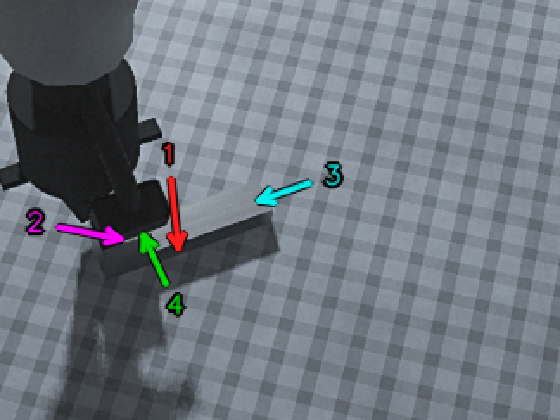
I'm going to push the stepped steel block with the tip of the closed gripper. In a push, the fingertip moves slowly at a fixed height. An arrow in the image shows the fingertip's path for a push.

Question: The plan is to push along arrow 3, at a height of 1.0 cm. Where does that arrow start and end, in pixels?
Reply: From [309, 183] to [259, 200]

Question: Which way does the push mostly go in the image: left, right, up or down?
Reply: left

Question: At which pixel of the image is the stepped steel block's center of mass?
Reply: [164, 231]

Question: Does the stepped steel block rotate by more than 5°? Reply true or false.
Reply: false
